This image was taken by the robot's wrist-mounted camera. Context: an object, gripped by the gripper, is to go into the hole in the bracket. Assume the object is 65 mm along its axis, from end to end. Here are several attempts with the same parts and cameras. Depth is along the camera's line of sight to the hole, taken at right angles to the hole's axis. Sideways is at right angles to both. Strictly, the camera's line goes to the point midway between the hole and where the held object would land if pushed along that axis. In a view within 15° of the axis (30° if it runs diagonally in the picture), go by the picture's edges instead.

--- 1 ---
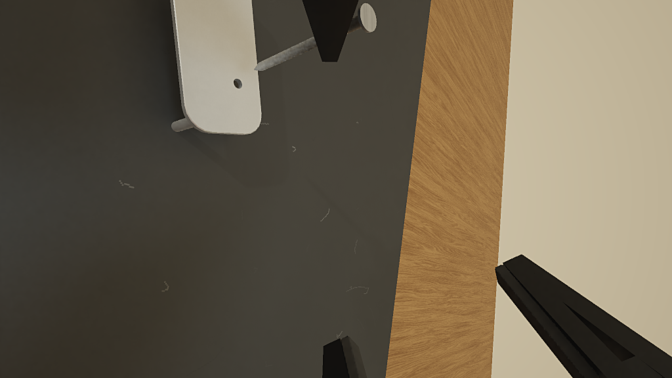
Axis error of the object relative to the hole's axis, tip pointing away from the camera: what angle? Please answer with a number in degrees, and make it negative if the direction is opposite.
5
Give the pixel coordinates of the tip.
(254, 69)
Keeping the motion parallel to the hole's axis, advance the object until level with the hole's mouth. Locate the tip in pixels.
(233, 78)
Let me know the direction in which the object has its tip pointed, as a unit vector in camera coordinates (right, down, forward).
[-0.71, -0.04, 0.70]

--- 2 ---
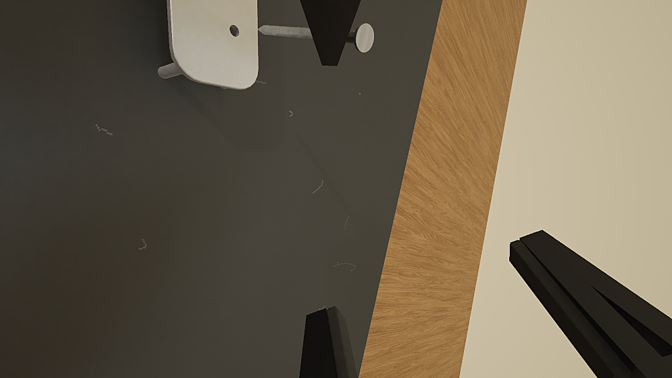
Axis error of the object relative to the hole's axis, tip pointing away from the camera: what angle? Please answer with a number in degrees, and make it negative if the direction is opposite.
14
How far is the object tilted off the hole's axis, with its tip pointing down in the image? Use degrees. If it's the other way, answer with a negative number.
-10
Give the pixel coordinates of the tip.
(258, 29)
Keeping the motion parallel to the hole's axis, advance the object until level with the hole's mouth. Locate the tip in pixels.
(246, 33)
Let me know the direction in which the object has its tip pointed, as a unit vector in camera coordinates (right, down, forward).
[-0.66, -0.38, 0.64]
